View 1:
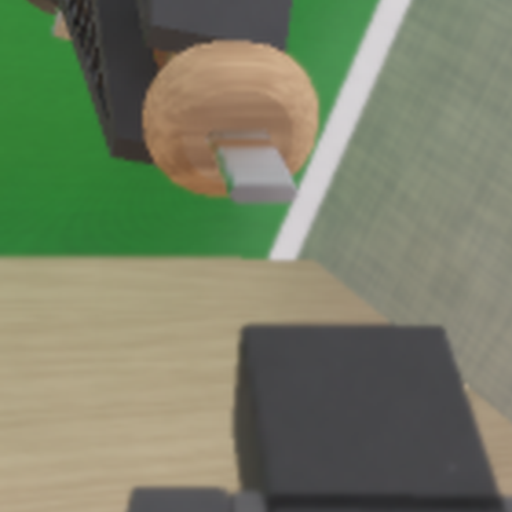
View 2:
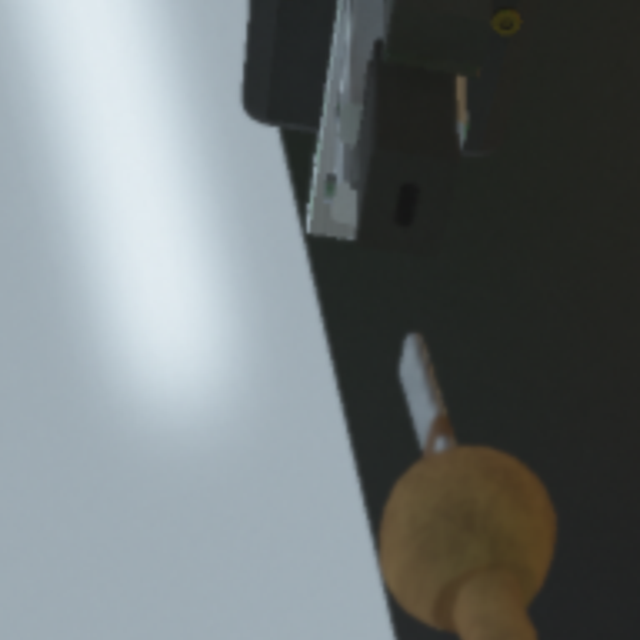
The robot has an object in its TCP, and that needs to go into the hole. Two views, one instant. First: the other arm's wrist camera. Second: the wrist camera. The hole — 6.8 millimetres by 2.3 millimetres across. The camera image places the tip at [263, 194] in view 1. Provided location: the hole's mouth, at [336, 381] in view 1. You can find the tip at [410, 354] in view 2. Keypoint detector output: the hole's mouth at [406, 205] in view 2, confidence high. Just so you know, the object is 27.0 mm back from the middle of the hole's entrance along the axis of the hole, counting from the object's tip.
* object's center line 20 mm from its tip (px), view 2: [456, 505]
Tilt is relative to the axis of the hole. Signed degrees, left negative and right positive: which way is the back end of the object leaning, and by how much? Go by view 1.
-5°
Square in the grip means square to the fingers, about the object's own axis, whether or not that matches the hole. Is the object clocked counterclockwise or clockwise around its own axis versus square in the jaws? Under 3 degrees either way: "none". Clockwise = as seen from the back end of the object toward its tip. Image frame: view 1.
clockwise
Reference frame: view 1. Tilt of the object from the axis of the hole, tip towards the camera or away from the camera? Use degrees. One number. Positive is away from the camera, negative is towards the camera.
-11
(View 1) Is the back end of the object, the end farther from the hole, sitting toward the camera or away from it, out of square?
Away from it
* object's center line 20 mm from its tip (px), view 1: [235, 130]
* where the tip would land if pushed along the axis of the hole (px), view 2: [409, 188]
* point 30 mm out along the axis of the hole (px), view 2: [407, 392]
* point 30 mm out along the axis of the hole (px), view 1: [289, 178]
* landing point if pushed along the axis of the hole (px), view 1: [300, 379]
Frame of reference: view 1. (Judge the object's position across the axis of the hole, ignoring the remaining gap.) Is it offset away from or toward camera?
Toward
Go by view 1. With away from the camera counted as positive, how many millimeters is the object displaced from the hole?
-0.8 mm
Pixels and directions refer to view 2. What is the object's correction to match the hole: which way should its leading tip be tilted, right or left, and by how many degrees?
Right, 12 degrees
